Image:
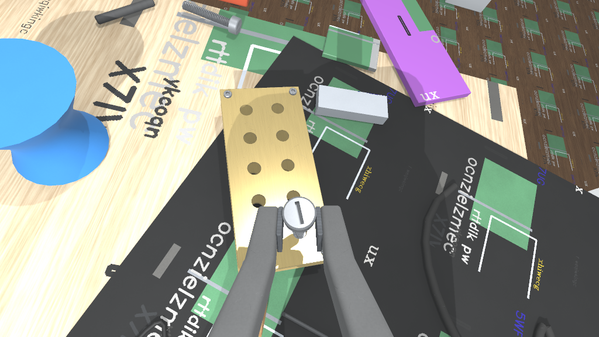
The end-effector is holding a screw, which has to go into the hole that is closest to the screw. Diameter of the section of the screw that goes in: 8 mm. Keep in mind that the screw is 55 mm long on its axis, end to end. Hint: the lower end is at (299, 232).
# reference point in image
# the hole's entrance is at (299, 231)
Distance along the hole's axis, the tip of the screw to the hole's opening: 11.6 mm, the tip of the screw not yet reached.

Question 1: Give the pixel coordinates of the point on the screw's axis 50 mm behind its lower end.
(299, 214)
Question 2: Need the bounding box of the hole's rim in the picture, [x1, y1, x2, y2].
[292, 224, 306, 238]
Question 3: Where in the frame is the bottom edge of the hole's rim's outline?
(299, 238)
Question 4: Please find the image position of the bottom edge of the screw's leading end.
(299, 238)
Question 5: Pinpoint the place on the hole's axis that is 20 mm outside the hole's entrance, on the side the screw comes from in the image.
(305, 224)
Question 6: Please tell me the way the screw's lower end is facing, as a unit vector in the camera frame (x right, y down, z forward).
[0.00, 0.35, 0.94]
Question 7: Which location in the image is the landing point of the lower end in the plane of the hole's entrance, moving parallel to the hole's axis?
(296, 236)
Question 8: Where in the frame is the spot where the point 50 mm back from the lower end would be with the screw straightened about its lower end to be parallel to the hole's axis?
(318, 209)
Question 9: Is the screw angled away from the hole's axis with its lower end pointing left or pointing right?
right
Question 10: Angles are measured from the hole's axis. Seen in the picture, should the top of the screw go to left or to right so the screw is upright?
right
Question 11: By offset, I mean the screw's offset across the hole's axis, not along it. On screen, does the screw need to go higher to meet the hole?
Yes
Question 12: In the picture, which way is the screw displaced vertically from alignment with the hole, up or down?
Down
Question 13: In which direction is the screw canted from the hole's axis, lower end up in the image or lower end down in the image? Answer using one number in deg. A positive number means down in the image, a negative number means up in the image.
-3
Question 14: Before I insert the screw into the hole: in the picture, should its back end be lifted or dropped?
Lifted
